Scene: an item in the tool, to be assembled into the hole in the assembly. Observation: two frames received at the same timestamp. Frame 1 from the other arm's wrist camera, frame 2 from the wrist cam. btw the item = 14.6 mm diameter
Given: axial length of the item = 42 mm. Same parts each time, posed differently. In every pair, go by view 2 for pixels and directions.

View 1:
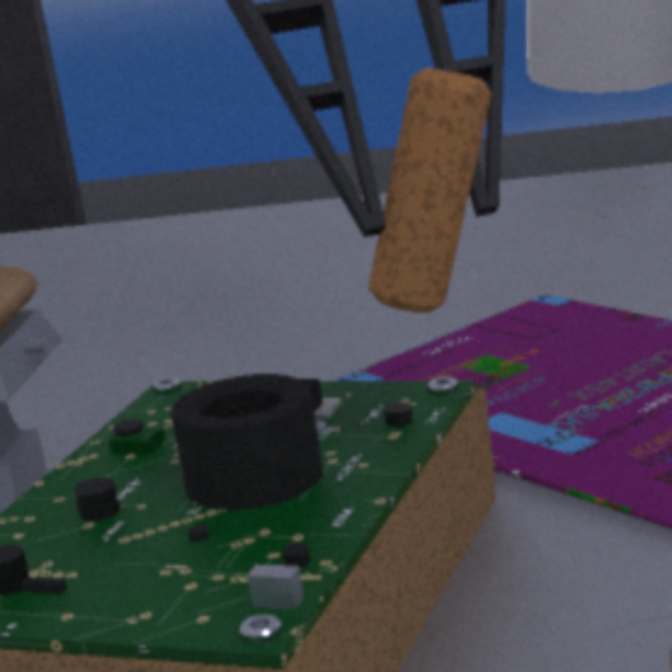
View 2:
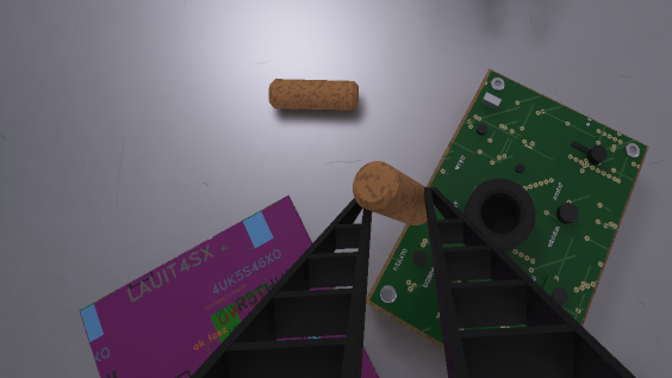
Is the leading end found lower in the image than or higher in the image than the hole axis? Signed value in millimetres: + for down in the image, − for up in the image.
0
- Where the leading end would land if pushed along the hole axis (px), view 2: (416, 211)

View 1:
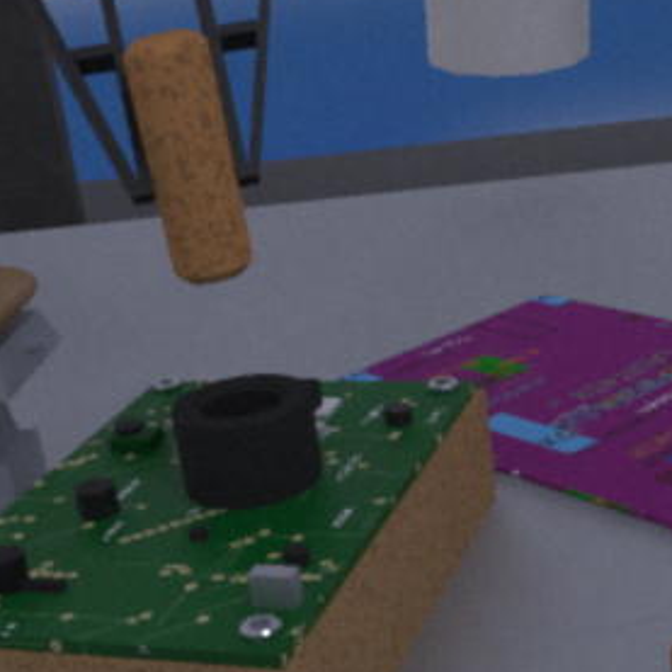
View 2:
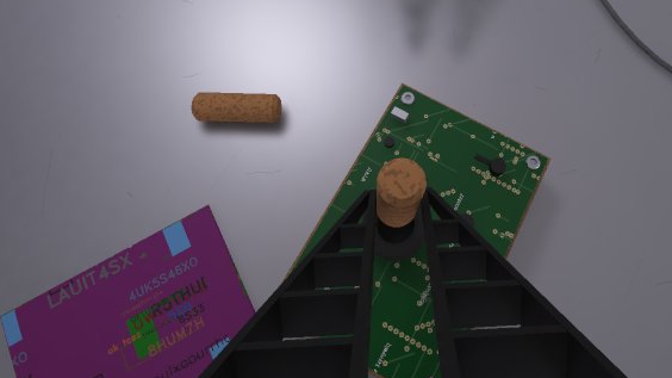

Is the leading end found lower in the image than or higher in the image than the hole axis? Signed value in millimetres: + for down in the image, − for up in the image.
-2
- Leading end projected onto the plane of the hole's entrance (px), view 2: (396, 218)

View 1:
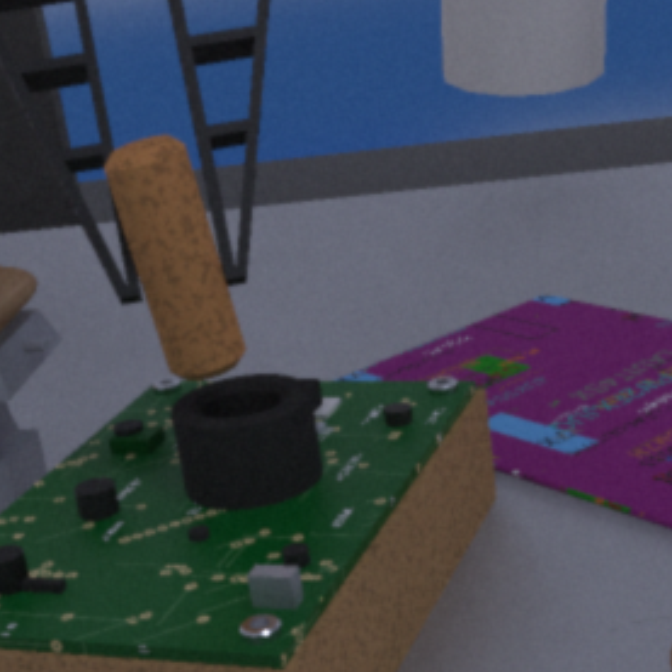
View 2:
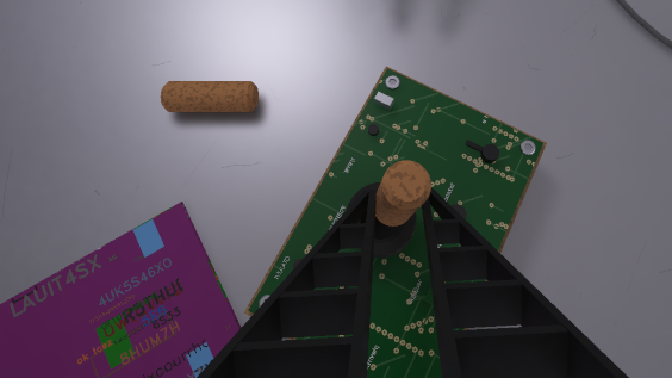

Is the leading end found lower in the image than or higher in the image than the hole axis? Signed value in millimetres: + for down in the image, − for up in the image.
-3
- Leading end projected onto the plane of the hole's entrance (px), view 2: (392, 209)
